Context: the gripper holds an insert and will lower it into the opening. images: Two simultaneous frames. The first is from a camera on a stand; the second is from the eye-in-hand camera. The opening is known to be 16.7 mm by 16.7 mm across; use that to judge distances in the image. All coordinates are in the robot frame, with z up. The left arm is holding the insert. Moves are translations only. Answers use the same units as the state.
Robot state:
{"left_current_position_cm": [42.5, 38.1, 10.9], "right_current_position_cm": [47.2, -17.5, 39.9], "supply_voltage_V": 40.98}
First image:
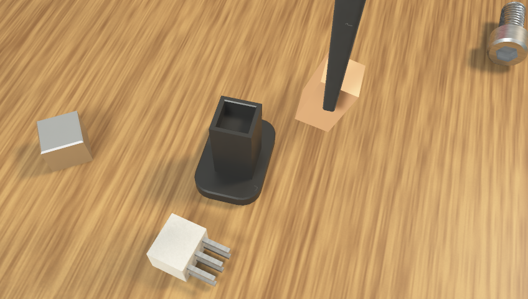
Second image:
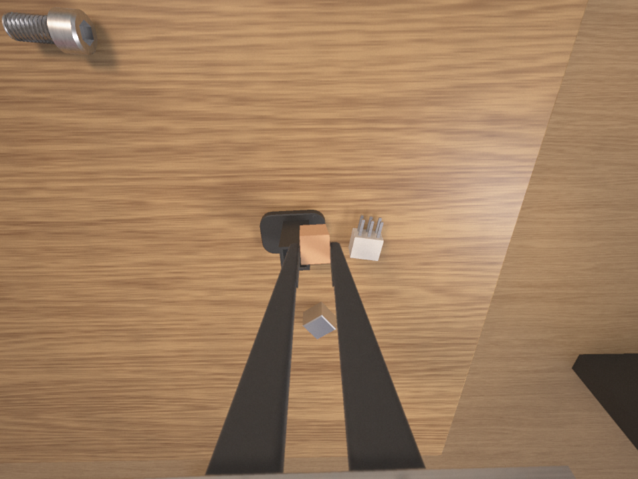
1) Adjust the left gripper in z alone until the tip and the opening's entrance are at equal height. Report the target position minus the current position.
[0.0, 0.0, -3.9]
